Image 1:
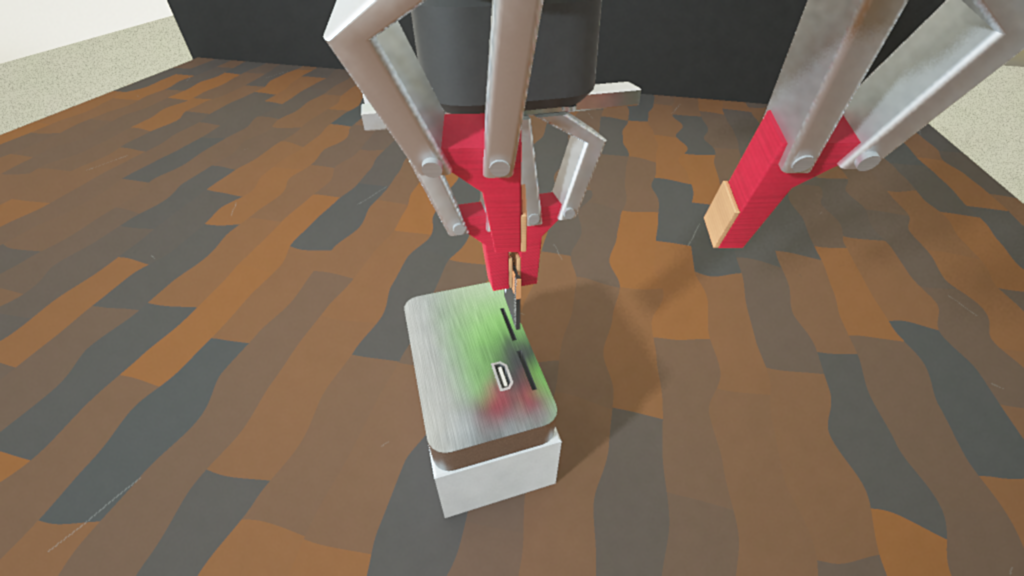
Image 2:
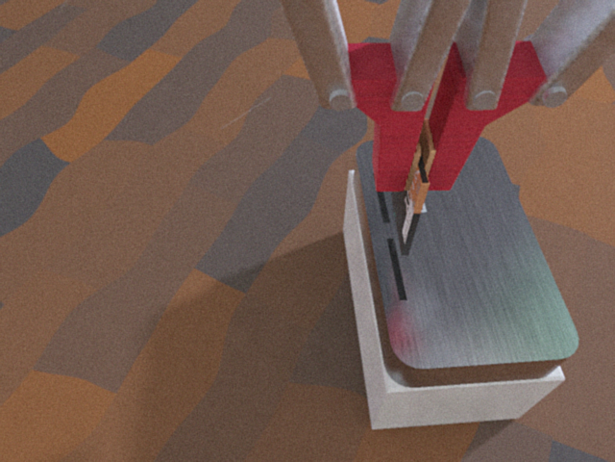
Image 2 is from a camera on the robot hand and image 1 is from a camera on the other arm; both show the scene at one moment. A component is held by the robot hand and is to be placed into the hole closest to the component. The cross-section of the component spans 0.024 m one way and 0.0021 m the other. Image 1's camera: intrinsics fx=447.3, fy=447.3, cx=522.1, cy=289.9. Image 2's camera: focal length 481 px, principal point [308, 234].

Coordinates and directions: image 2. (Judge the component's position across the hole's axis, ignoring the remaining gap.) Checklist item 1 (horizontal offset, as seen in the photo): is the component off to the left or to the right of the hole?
Left
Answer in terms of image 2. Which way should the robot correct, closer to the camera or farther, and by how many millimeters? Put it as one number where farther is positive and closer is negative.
-6.3 mm
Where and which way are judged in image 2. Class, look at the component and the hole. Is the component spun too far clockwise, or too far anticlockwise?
clockwise
